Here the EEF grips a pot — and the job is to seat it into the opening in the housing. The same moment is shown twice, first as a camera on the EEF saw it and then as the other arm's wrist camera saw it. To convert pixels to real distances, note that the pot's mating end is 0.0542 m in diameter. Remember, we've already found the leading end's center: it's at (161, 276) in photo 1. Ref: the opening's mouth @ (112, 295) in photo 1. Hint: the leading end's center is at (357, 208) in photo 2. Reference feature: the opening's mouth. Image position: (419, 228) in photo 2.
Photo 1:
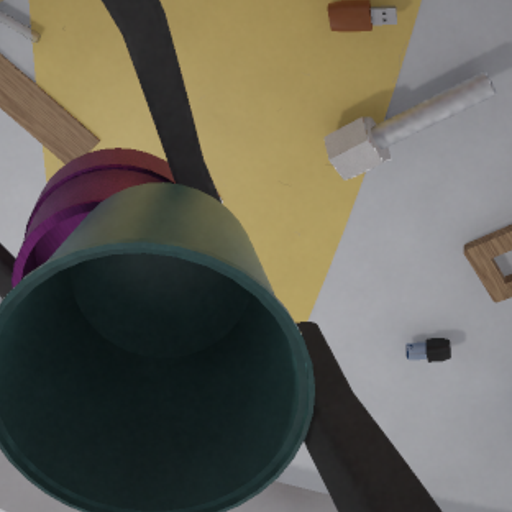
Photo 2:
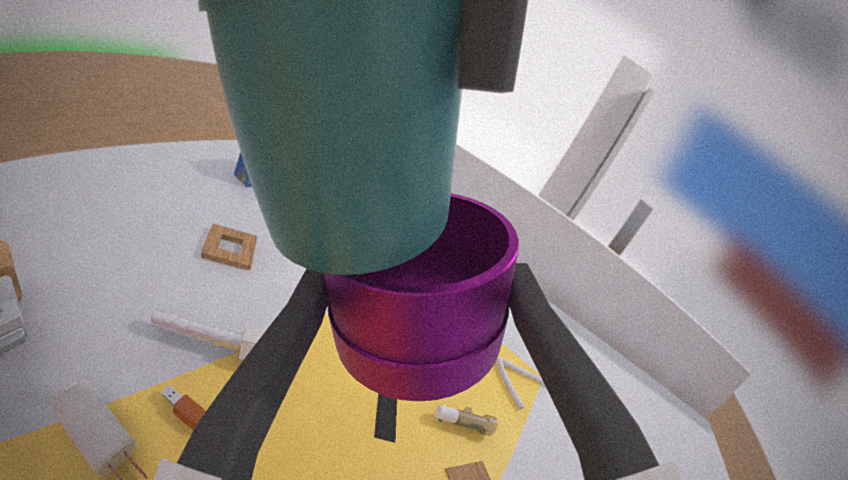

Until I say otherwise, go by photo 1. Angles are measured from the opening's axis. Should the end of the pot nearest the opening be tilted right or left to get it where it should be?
left

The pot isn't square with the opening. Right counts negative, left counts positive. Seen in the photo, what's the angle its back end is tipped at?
5°

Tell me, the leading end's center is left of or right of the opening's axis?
Right

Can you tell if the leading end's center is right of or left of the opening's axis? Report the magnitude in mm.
14 mm right

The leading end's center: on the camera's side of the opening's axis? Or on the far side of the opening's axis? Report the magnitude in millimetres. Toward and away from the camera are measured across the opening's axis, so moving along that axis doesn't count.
12 mm to the camera's side

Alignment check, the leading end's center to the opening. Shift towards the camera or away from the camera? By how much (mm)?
12 mm away

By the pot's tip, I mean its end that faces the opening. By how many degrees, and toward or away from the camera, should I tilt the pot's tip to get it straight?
8 degrees, toward the camera.

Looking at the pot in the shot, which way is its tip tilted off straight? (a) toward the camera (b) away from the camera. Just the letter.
b
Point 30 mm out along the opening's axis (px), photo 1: (106, 355)
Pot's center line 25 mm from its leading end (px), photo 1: (155, 314)
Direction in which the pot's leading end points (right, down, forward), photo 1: [0.06, -0.39, 0.92]
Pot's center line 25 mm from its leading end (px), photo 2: (348, 131)
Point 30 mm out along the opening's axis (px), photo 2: (419, 135)
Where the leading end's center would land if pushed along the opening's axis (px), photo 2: (359, 233)
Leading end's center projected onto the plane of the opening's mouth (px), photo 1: (160, 262)

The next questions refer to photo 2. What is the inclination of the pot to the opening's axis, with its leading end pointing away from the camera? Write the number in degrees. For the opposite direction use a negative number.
+9
